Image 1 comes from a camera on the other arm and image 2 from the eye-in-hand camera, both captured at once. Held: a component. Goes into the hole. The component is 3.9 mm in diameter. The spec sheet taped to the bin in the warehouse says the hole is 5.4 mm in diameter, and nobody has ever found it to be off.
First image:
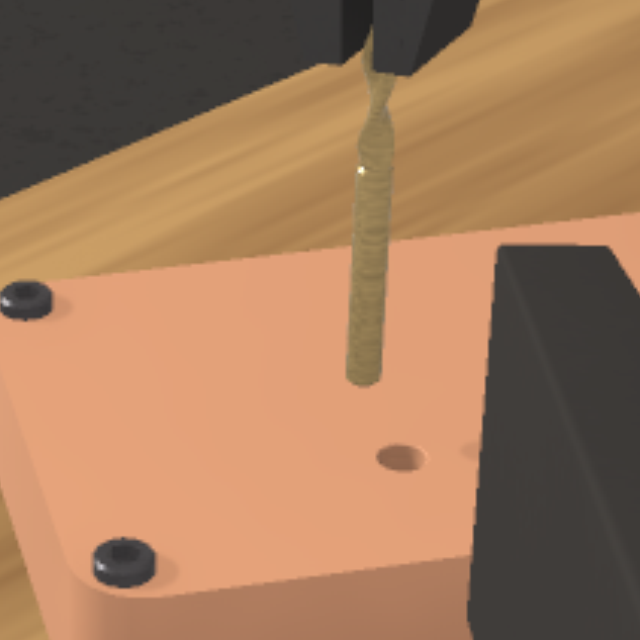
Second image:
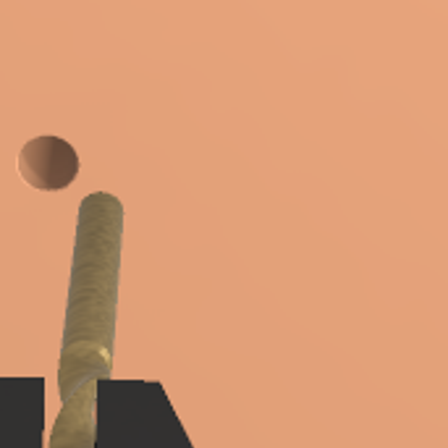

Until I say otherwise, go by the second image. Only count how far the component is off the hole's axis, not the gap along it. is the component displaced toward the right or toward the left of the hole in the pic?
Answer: toward the right

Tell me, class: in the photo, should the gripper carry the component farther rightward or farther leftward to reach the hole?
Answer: It should carry it farther leftward.

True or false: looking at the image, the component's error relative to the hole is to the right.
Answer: True
